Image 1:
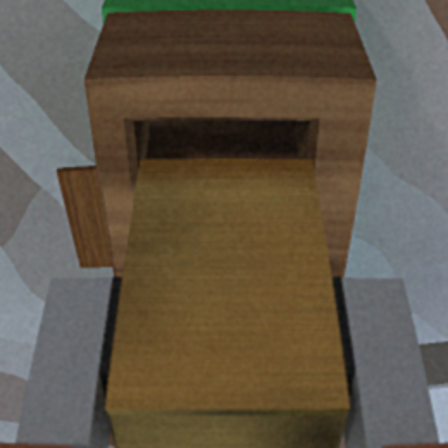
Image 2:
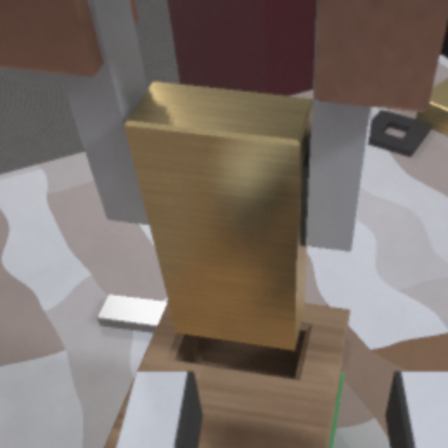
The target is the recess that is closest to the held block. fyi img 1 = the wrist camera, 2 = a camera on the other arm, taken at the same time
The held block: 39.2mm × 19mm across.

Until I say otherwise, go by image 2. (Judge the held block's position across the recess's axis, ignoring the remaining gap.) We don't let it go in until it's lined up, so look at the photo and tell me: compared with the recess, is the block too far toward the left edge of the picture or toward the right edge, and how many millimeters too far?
Toward the right edge, 1 mm

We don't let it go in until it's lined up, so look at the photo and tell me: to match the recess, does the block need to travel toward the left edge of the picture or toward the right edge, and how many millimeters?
Toward the left edge, 1 mm

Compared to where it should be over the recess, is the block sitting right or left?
right
